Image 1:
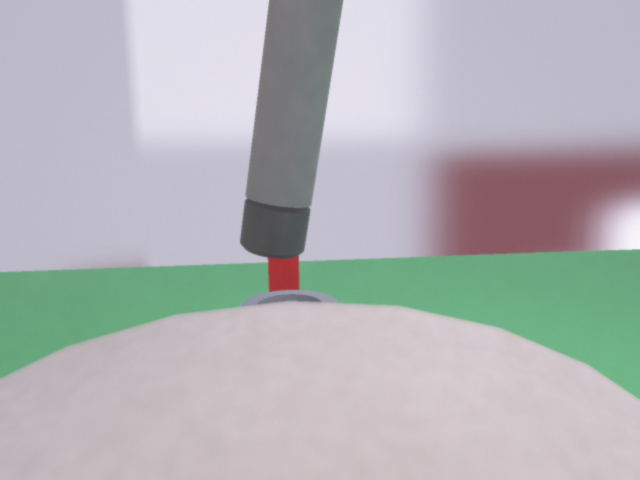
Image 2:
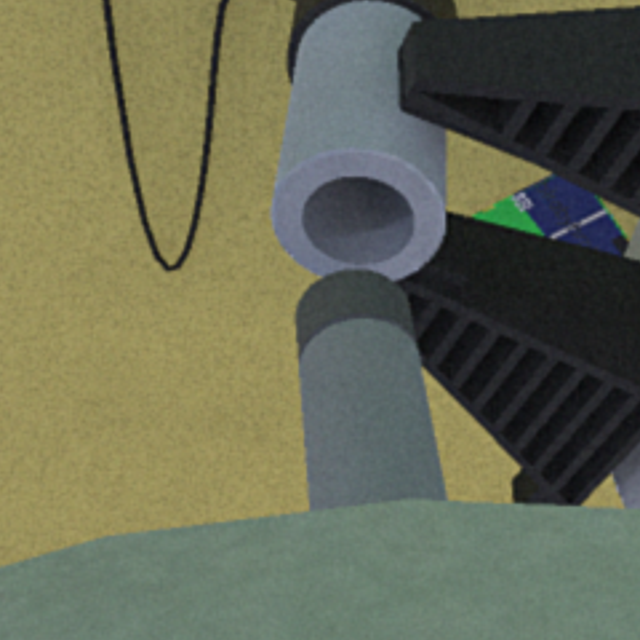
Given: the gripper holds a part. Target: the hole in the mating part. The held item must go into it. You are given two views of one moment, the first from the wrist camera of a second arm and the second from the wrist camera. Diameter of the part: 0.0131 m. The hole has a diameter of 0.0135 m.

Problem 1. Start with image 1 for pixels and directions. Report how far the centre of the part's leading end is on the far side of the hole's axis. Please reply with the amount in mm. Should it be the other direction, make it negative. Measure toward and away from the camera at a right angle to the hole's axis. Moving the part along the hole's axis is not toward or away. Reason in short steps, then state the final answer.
Image 1: leading end at [271, 250], hole at [289, 303]
Image 2: leading end at [352, 311], hole at [358, 221]
Let g be the gap along the axis, d the offset away from image 1's camera, and s the offset to the right in image 1
s ≈ -3.3 mm
In image 1 it looks 10.8 mm out along the axis: 0.95 g + 0.31 d + 0.01 s = 10.8
In image 2 it looks 0.2 mm across the axis (right is positive): -0.94 d + 0.33 s = 0.2
Solving: g = 11.9 mm, d = -1.4 mm
So: -1.4
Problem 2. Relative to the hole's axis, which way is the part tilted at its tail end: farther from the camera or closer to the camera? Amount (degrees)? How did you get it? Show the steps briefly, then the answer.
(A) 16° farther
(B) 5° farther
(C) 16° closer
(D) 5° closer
If it were straight, the part would be seen about 79° from end-on
It's seen about 74° from end-on
Its tail end leans 79 - 74 = 5° closer to the camera, so its leading end points farther from the camera
So: D
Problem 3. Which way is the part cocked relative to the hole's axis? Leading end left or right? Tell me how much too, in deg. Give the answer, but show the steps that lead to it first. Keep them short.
Leading end at [271, 250]
30 mm back along its center line: [292, 97]
If it were straight, that would be at [266, 96]
The difference has a component of 26.4 px right
At about 5.31 px/mm, that's 26.4 / 5.31 = 5.0 mm
Its tail end leans asin(5.0 / 30) = 10° that way, so its leading end points left
So: Left, 10°
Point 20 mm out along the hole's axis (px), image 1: [286, 208]
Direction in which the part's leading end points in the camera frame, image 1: [-0.16, 0.96, 0.24]
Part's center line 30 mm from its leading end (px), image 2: [377, 495]
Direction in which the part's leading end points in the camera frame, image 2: [-0.17, -0.59, 0.79]
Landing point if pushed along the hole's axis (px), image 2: [358, 244]
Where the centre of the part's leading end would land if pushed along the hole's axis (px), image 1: [273, 306]
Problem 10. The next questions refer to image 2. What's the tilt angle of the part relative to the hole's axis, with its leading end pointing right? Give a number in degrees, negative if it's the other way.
-8
